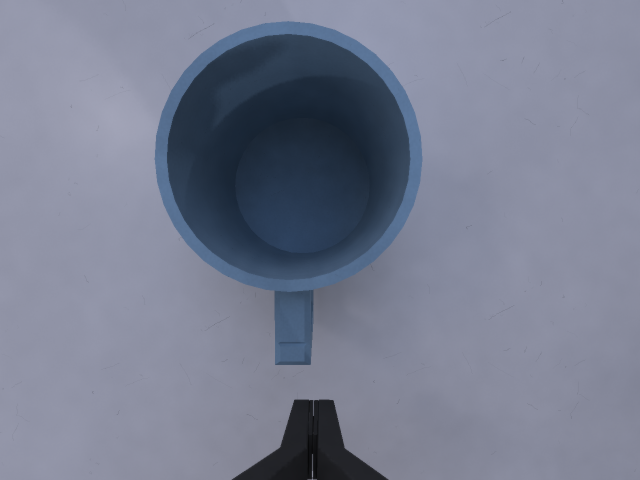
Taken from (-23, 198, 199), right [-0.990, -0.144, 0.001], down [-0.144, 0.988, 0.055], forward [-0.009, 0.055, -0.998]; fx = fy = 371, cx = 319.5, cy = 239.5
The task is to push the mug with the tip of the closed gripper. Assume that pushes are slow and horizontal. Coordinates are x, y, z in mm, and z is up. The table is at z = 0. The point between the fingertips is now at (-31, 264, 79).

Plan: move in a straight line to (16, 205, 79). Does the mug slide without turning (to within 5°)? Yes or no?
No

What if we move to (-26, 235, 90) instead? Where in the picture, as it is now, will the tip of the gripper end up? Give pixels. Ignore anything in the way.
(311, 342)

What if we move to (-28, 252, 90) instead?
(309, 397)
